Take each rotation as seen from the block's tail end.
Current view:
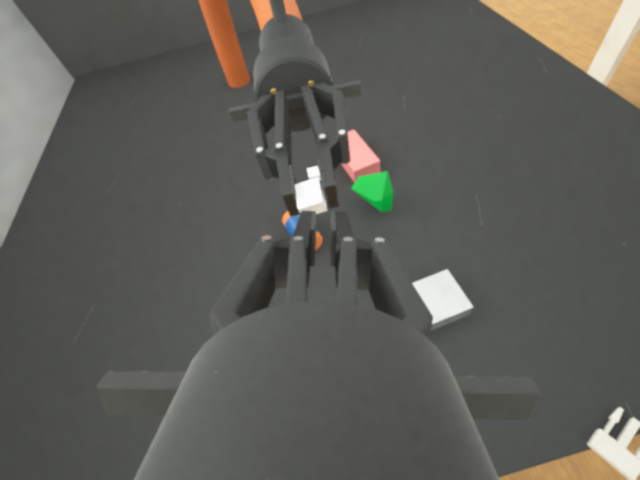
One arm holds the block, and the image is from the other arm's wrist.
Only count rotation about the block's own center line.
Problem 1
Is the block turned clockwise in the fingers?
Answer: yes

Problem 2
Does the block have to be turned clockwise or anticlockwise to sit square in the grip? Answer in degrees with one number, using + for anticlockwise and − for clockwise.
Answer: +9
